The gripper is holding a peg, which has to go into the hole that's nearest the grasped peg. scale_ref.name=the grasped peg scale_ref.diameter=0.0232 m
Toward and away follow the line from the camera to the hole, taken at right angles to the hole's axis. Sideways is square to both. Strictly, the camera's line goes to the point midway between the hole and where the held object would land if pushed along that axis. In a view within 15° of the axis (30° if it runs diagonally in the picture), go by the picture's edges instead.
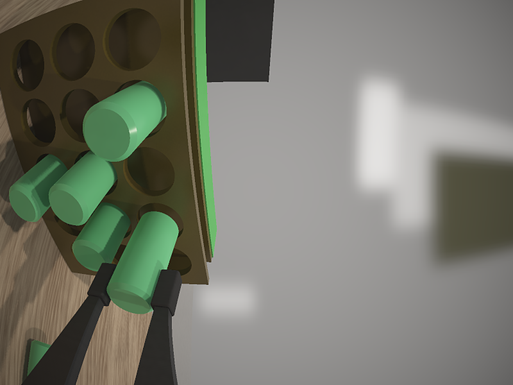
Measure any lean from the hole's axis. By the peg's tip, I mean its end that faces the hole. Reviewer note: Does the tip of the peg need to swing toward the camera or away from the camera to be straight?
The tip needs to swing 1.6° away from the camera.
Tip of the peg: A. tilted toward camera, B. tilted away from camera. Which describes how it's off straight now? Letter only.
A
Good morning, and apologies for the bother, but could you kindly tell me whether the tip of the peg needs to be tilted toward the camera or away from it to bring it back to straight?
Away
